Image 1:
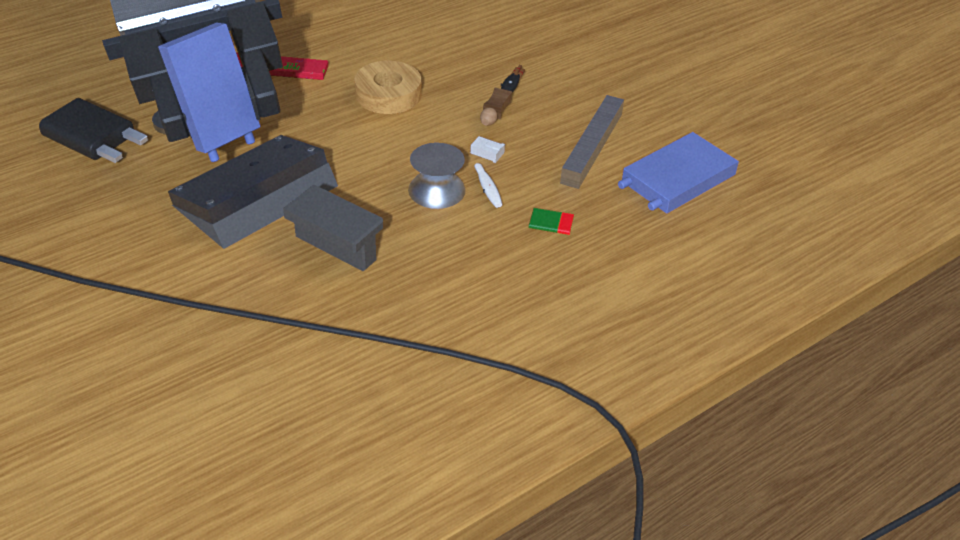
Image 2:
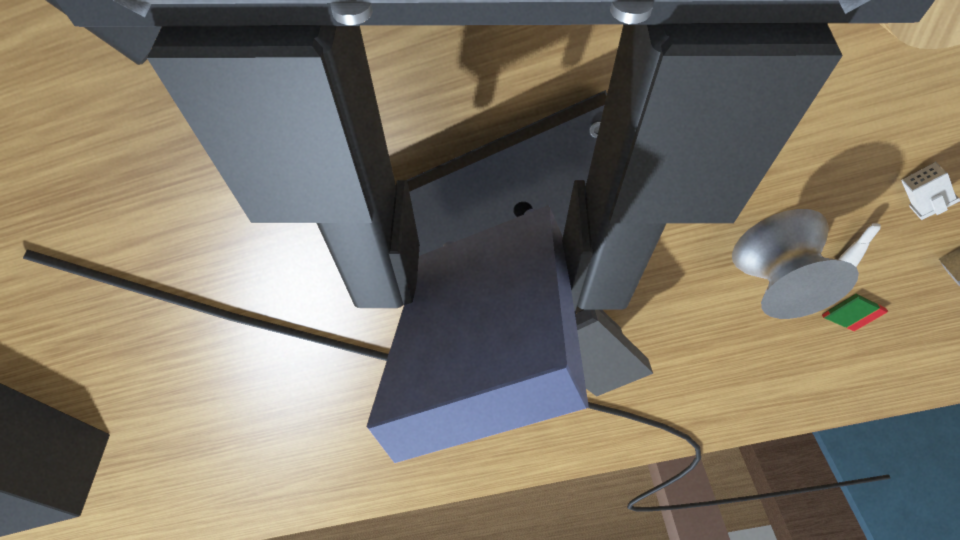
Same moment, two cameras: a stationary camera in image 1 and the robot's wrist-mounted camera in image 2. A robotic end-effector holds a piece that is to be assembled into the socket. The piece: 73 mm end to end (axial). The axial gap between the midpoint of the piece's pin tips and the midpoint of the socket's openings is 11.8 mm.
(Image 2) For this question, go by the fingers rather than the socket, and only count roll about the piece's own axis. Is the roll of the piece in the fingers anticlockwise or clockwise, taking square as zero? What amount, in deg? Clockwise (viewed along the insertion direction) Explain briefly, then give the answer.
Across its tip, its midline runs from x=443, y=251 to x=540, y=213
Square in the fingers, that would run from x=438, y=231 to x=544, y=233
So it's rolled about 25° anticlockwise
Final answer: 25 degrees anticlockwise

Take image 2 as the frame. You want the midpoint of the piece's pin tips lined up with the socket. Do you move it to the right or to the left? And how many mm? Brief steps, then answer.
Tip at x=491, y=232, socket at x=562, y=194
Gap along the axis ≈ 11.8 mm
Pushed straight in, it lands at x=491, y=213
Its miss has a component of 72.0 px to the left
Scale that way ≈ 3.29 px/mm
Offset = 72.0 / 3.29 = 21.9 mm
Final answer: 21.9 mm right

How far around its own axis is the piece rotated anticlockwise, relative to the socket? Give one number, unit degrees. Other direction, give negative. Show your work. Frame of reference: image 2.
Across its tip, its midline runs from x=443, y=251 to x=540, y=213
Matched to the socket, that would run from x=444, y=251 to x=540, y=212
So it's rolled about 1° clockwise
Final answer: -1

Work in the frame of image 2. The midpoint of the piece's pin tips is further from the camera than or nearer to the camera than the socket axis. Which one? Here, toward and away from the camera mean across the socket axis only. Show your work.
Image 2: tip at x=491, y=232, socket at x=562, y=194
Image 1: tip at x=233, y=151, socket at x=271, y=154
Let g be the gap along the axis, d the offset away from image 2's camera, and s the offset to the right in image 2
s ≈ -21.9 mm
In image 2 it looks 6.6 mm out along the axis: 0.45 g + 0.88 d + 0.13 s = 6.6
In image 1 it looks 7.9 mm out along the axis: 0.92 g - 0.38 d + 0.06 s = 7.9
Solving: g = 11.9 mm, d = 4.6 mm
Final answer: Further

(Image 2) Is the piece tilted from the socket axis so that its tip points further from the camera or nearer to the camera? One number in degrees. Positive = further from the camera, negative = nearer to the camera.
+3

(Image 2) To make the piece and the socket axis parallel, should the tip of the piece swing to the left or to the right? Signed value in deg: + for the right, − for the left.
-1
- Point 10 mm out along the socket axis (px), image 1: x=266, y=140
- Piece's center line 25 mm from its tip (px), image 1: x=220, y=113
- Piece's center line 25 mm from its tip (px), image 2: x=487, y=277
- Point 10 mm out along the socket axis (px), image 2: x=565, y=209
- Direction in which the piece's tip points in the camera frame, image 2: [0.06, -0.51, 0.86]
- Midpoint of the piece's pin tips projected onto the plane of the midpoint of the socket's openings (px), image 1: x=239, y=168

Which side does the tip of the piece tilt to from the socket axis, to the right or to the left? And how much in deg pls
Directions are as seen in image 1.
1 degree right
